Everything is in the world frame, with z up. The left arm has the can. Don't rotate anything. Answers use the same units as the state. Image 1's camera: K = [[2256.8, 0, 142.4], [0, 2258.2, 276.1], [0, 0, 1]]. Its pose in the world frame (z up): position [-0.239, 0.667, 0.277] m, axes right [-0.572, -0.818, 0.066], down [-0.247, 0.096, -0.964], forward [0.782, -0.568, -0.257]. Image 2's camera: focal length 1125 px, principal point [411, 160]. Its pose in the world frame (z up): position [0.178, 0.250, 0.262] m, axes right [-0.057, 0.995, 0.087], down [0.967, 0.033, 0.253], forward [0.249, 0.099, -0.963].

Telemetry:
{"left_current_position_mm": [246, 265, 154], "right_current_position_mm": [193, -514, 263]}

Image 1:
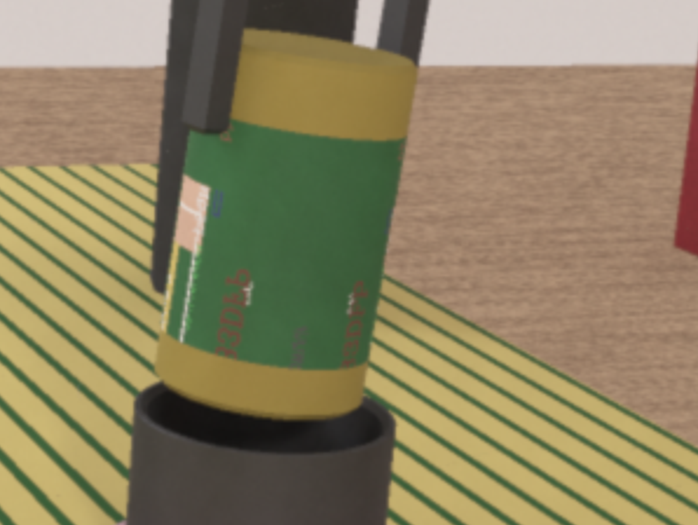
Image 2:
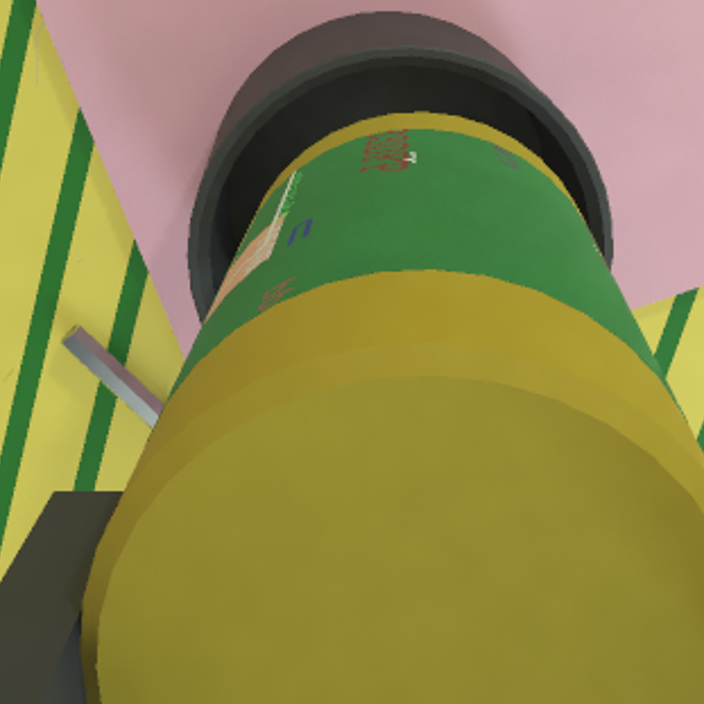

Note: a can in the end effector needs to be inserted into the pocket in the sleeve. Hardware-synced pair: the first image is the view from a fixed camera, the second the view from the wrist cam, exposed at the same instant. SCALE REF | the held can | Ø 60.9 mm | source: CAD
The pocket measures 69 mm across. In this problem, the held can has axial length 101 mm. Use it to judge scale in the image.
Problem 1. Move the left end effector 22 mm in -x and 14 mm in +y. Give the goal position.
[224, 279, 154]
